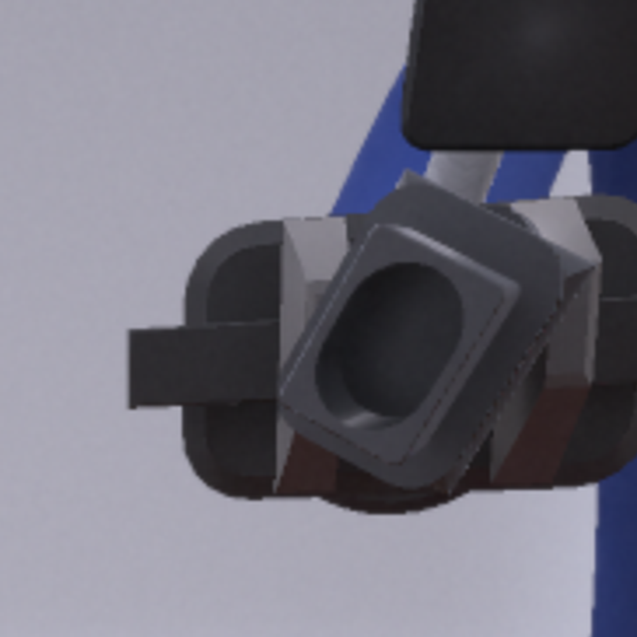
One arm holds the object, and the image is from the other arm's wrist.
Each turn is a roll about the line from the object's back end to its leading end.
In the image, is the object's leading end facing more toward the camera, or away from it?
Toward
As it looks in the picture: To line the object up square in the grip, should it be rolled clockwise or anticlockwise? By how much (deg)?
Anticlockwise, 29 deg
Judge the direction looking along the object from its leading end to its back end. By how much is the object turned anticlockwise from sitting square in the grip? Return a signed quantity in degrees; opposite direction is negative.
-29
